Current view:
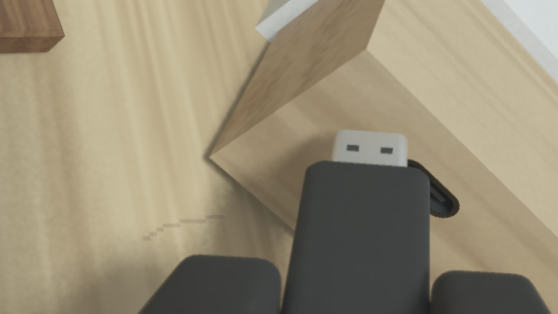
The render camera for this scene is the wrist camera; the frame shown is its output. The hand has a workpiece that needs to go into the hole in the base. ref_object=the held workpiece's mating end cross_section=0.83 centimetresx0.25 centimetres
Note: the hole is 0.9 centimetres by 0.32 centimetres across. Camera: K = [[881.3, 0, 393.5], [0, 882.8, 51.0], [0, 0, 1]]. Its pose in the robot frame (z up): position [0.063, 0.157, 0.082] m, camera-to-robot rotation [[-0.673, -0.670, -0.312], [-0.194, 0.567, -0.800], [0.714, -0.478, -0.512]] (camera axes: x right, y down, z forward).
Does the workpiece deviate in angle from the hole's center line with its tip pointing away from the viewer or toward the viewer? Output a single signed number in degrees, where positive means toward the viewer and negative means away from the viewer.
-4
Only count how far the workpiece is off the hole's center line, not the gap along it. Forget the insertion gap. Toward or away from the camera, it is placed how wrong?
Too much toward the camera
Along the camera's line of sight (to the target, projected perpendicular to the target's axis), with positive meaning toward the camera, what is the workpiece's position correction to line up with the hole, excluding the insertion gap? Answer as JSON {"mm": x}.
{"mm": -8.1}
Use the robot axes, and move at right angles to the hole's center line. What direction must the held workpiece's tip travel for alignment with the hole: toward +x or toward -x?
-x
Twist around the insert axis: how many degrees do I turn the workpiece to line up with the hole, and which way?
43°, clockwise
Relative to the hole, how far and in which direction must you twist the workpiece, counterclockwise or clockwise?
Twist it 43° clockwise.
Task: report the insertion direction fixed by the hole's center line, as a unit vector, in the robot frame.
[0.00, -1.00, 0.00]
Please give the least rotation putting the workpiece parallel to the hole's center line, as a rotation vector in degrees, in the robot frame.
[-8, 0, -5]
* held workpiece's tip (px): (370, 138)
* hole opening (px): (424, 189)
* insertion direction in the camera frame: [0.19, -0.57, 0.80]
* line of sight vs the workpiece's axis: 39 degrees
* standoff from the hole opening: 3.0 mm
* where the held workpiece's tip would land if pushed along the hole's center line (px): (376, 122)
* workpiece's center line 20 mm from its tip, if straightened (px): (325, 276)
